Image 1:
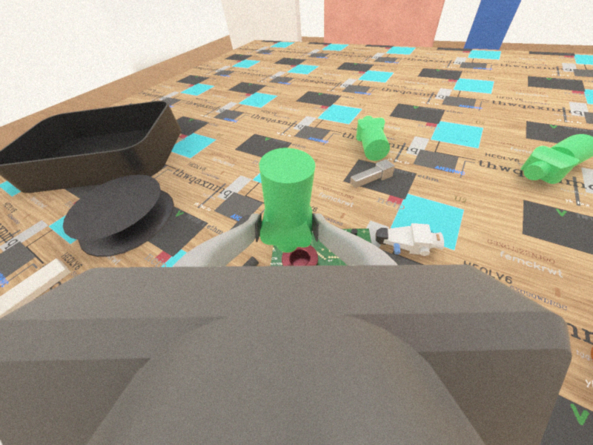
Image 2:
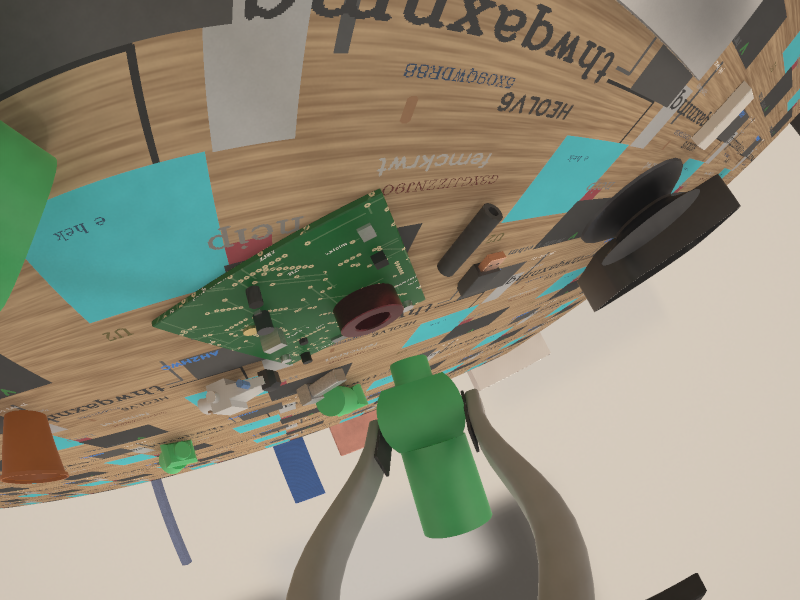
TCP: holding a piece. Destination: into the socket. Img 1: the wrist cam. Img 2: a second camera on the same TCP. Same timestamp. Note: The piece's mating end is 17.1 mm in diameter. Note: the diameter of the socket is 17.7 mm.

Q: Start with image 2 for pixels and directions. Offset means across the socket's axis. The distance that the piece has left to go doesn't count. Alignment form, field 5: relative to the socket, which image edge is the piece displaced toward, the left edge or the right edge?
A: Right edge

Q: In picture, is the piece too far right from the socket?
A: Yes

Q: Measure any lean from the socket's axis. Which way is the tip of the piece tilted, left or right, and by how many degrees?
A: Right, 7.4 degrees

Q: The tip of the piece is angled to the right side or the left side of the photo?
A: It is angled to the right side.

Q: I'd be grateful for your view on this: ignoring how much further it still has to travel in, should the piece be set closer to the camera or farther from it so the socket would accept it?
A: farther

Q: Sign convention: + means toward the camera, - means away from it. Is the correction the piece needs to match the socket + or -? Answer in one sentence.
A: The correction is -.
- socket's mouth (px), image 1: (299, 257)
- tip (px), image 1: (287, 243)
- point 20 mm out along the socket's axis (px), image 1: (297, 244)
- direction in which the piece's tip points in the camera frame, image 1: [-0.03, 0.63, 0.78]
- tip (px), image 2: (407, 361)
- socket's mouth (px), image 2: (373, 322)
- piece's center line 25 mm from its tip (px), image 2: (424, 415)
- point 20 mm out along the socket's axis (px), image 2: (389, 360)
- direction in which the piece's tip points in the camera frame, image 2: [-0.28, -0.90, 0.34]
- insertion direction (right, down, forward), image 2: [-0.40, -0.85, 0.33]
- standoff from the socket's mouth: 24.1 mm
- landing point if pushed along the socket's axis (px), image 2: (386, 313)
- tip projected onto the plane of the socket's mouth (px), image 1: (290, 260)
